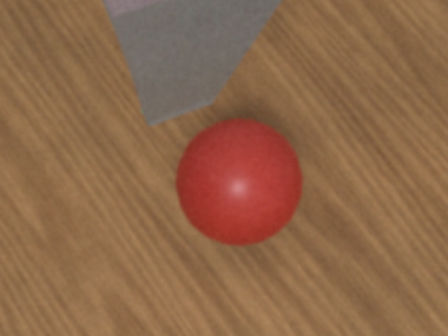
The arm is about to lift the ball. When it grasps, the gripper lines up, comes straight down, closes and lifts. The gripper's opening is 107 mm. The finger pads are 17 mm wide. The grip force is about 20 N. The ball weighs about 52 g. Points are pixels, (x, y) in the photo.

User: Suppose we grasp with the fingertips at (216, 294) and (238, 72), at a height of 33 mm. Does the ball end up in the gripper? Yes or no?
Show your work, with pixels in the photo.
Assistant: Way in: clear.
The fingers overlap it by 22 mm from their tips.
Width at the pads: 53 mm
Once gripped, the pads press on it about 10° from head-on.
Weight: about 52 g
Center of mass: (239, 182), 5 mm horizontally from the middle of where it's gripped
The pads can hold that.
Answer: Yes
